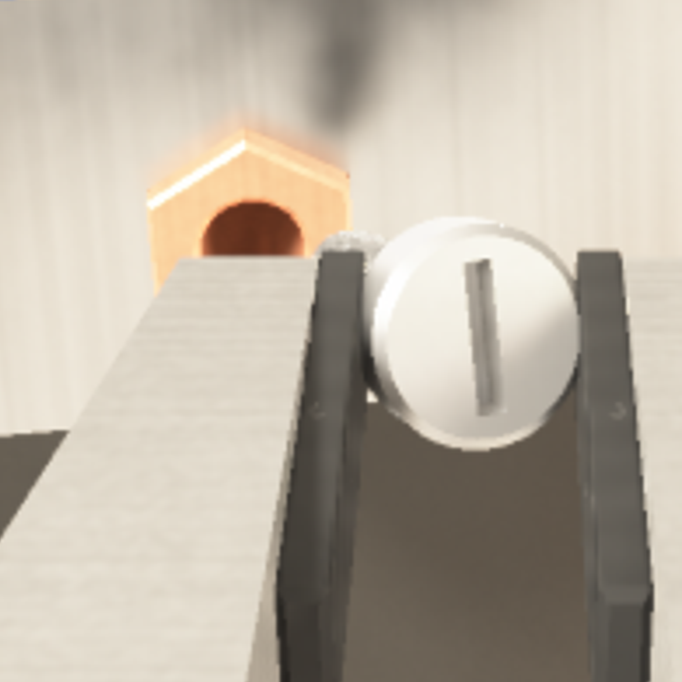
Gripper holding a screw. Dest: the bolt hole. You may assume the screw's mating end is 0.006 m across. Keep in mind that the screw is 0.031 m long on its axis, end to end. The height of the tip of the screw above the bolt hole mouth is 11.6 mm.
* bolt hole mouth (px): (252, 251)
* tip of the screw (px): (349, 273)
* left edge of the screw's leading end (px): (306, 277)
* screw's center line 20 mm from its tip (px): (428, 311)
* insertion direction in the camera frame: [-0.12, -0.26, 0.96]
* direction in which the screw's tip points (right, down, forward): [-0.29, 0.06, 0.95]
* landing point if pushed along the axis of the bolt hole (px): (342, 204)
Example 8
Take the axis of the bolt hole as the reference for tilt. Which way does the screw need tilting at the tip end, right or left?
Right
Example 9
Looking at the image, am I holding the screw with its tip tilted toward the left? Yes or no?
Yes
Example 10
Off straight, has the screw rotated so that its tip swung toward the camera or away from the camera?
Away from the camera
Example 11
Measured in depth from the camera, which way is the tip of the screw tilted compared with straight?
Away from the camera
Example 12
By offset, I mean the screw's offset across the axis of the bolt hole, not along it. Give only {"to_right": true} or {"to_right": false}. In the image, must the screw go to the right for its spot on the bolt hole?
{"to_right": false}
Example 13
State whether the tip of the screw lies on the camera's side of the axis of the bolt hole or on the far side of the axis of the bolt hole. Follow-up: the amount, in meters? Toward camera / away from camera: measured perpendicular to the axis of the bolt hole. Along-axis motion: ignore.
0.0032 m to the camera's side
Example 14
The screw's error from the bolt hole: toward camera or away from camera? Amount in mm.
Toward camera, 3.2 mm.
